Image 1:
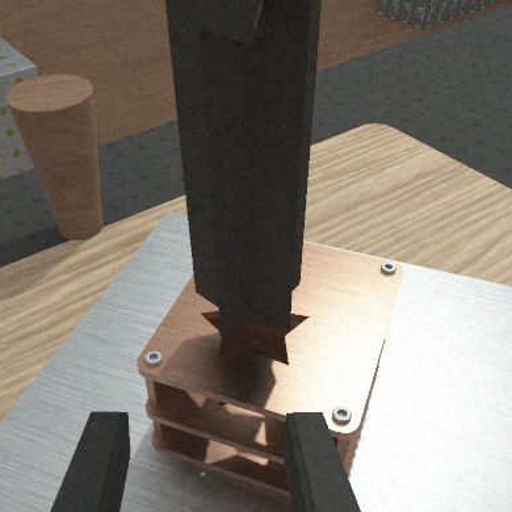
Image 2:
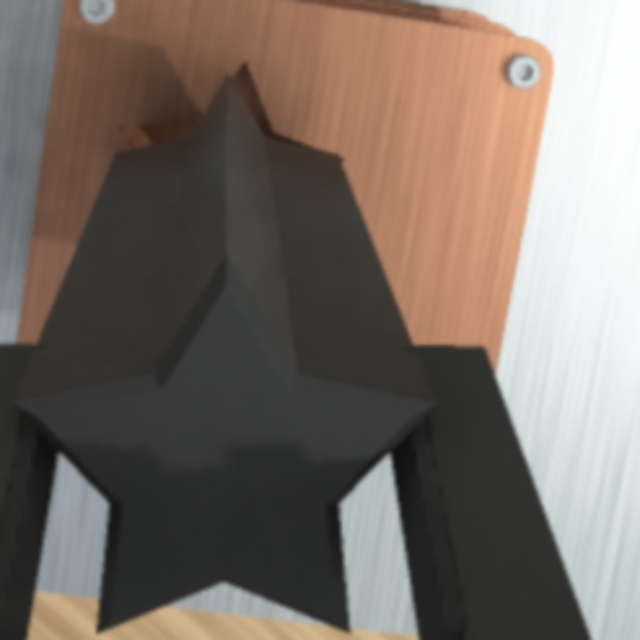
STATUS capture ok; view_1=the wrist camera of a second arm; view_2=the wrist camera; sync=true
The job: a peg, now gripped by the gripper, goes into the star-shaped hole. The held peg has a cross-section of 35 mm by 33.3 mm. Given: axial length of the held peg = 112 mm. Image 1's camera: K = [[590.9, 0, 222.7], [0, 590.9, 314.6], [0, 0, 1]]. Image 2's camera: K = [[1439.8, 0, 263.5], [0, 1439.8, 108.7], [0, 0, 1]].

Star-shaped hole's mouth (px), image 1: (253, 327)
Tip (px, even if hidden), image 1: (249, 302)
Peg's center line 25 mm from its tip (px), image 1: (249, 243)
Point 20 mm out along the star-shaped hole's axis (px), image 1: (254, 284)
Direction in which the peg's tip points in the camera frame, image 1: [0.04, 0.68, 0.73]
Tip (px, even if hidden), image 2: (226, 186)
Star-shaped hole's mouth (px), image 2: (226, 178)
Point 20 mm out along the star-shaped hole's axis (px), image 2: (231, 206)
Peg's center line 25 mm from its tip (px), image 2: (226, 224)
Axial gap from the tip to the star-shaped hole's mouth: 12.0 mm
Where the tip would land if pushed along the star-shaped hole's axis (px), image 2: (224, 170)
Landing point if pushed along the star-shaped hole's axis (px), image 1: (249, 328)
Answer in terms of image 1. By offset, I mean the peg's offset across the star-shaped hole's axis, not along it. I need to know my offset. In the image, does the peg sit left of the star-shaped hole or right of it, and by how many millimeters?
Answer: Left of it, 1.4 mm
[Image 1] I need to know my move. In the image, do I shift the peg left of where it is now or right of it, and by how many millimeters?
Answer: Right of it, 1.4 mm
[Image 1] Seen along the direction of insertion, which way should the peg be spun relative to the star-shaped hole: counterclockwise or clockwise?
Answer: It should be spun clockwise.
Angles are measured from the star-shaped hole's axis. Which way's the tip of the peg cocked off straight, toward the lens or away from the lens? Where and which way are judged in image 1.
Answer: Away
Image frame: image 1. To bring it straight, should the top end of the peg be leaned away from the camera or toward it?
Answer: Lean it 2 degrees away from the camera.
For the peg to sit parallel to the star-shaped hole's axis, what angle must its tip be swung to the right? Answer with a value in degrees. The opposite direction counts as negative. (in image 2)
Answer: -2
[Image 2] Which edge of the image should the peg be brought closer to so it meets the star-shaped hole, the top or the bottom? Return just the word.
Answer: bottom
